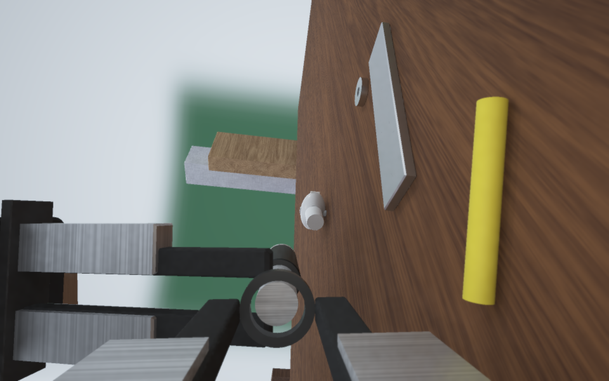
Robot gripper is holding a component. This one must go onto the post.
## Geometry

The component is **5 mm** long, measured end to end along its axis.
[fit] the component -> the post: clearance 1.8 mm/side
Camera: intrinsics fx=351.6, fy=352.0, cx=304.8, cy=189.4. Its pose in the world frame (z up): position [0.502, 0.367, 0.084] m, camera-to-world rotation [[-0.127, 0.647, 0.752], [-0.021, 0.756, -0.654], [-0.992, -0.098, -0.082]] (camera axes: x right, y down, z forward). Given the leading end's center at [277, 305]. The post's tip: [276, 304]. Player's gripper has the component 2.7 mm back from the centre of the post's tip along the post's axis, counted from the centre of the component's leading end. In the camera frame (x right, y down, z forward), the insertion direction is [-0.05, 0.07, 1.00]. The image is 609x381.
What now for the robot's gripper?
It's lined up and straight, so guide it straight on.
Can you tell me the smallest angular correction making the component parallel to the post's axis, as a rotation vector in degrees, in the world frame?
[0, 0, 0]
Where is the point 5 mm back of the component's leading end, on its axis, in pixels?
[277, 308]
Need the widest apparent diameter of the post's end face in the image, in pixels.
44
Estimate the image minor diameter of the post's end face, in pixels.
43
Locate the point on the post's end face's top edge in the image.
[276, 282]
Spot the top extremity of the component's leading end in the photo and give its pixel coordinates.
[277, 268]
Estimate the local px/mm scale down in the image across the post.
2.6
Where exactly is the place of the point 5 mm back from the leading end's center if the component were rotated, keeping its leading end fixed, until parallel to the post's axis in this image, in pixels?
[277, 308]
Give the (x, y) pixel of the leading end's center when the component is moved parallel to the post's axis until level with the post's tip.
[277, 303]
